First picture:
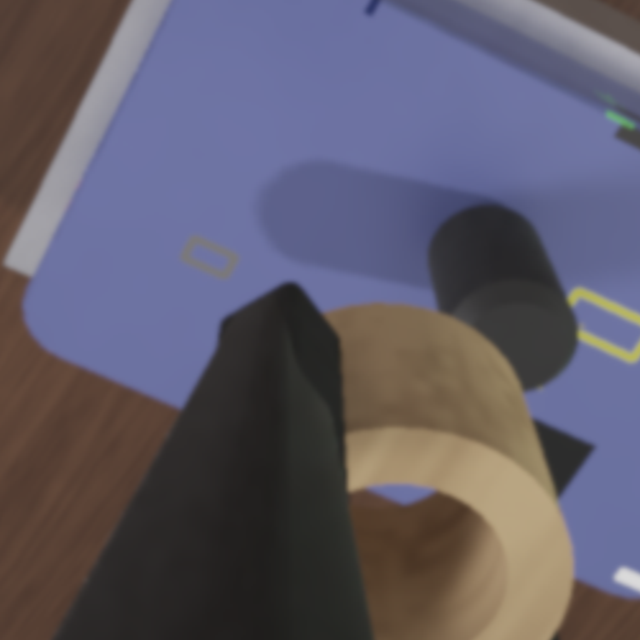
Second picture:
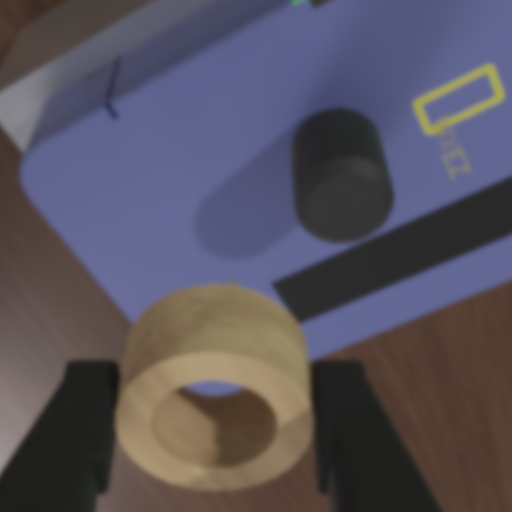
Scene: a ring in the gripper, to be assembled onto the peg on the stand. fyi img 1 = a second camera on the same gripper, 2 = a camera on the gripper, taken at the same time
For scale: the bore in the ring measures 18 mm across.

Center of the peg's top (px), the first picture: (515, 348)
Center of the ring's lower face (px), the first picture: (378, 430)
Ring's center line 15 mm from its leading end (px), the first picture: (393, 577)
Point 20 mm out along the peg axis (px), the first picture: (558, 476)
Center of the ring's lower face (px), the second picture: (216, 356)
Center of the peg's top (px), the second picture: (345, 208)
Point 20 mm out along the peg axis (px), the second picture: (356, 277)
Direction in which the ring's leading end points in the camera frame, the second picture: [0.00, -0.67, 0.74]
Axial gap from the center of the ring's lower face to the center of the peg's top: 27.5 mm
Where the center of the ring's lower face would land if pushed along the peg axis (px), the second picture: (220, 254)
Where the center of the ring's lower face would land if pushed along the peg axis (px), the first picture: (361, 260)
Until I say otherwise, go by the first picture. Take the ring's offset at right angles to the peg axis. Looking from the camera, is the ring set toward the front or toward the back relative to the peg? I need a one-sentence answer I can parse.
It is set toward the front.
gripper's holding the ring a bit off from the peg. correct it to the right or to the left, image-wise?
to the right
